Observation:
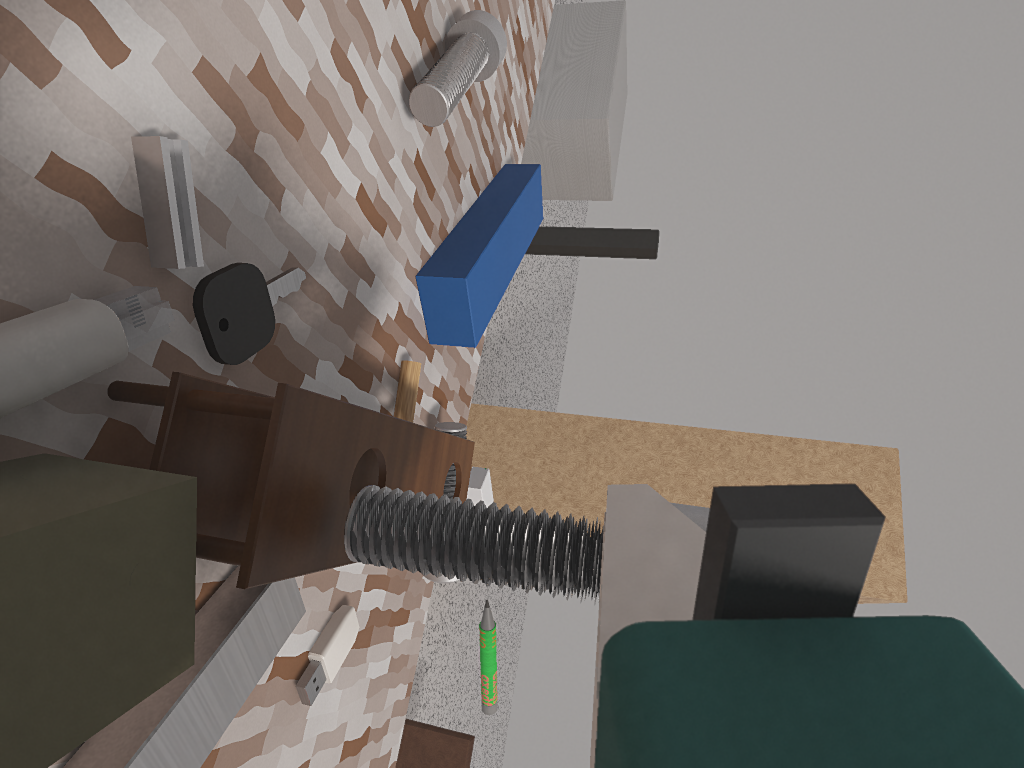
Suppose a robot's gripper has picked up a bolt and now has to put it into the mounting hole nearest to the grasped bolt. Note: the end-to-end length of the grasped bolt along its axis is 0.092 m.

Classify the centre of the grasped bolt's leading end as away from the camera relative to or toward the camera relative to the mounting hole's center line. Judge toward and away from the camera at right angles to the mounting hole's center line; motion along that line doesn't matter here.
toward
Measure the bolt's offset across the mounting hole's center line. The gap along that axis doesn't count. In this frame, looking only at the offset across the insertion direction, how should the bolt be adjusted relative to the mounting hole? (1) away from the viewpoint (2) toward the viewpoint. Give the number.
1
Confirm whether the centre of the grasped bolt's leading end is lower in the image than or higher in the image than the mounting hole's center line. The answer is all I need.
lower
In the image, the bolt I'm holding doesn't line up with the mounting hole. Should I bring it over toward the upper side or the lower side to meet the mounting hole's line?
upper
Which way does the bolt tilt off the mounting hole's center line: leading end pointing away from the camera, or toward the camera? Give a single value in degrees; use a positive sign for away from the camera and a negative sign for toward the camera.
-2
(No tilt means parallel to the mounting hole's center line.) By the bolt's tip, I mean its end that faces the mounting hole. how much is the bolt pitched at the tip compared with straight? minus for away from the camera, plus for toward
+2°
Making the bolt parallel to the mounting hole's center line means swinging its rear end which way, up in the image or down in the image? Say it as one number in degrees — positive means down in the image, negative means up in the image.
0
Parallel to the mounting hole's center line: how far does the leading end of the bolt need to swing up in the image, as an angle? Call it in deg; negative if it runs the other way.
0
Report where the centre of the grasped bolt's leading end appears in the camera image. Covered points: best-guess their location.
(361, 522)
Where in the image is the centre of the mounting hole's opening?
(368, 484)
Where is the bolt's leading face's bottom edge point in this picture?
(354, 559)
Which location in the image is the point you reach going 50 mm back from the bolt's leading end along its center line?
(554, 553)
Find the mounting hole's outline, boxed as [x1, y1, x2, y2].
[349, 447, 386, 522]
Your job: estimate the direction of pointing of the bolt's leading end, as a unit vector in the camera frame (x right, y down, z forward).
[-0.97, -0.09, 0.21]
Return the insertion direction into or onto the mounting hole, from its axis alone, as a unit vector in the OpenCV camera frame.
[-0.97, -0.09, 0.24]
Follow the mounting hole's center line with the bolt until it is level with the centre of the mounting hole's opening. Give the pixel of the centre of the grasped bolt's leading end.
(333, 518)
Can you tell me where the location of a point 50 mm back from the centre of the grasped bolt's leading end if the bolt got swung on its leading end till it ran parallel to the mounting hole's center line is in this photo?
(553, 554)
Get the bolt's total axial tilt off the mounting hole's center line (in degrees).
2°
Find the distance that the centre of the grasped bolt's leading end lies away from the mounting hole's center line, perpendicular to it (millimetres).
18.5 mm
